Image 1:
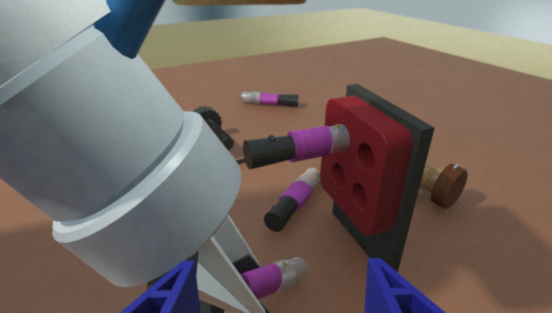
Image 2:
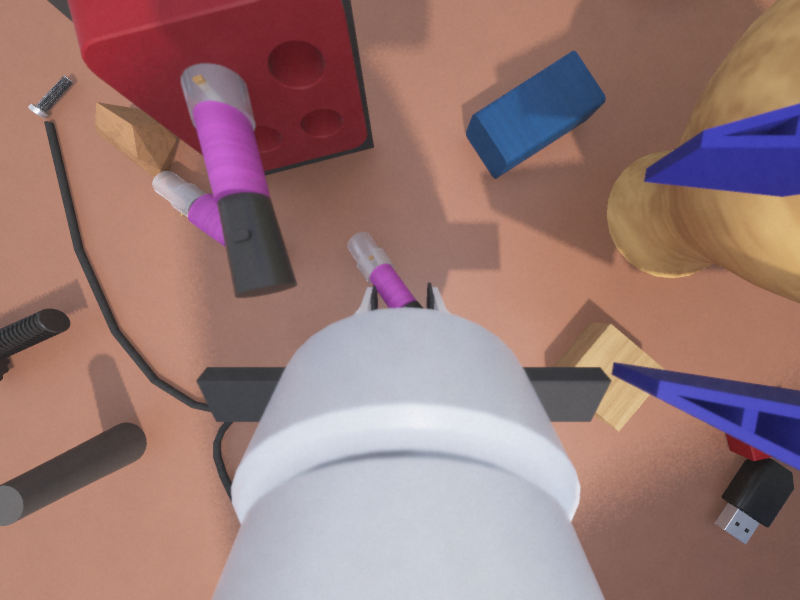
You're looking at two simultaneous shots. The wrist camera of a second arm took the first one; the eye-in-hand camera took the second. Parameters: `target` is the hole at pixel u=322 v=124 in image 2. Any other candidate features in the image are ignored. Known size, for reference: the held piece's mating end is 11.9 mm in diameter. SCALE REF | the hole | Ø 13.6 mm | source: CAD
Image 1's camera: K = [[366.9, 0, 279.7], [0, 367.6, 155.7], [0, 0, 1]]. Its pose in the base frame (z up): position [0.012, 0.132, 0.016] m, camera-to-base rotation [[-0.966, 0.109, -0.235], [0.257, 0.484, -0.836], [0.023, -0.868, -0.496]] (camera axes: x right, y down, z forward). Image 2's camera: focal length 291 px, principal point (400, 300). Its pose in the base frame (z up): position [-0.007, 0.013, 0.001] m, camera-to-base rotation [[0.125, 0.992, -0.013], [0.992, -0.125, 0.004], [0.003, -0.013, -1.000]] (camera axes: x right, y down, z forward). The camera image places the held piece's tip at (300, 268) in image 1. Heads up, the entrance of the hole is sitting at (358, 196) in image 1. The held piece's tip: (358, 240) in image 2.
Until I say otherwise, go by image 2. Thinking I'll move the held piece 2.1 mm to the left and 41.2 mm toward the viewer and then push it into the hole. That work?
Not yet. Tilt the held piece's rear end 17° to the left and 22° away from the viewer, pivoting on its tip. Then make that move, and slide it straight in.
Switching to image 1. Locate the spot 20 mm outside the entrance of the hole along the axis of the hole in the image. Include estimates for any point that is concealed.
(324, 204)
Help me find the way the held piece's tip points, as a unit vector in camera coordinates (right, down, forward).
[0.69, -0.02, 0.73]
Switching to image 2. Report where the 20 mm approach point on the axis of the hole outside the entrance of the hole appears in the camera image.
(337, 182)
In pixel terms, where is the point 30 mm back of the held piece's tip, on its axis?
(392, 289)
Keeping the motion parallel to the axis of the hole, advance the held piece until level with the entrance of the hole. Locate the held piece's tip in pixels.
(342, 179)
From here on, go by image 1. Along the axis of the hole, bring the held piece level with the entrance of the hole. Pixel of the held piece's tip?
(348, 253)
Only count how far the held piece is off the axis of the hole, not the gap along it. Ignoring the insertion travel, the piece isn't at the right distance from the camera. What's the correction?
Bring it closer to the camera.
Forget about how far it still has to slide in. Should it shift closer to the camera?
Yes
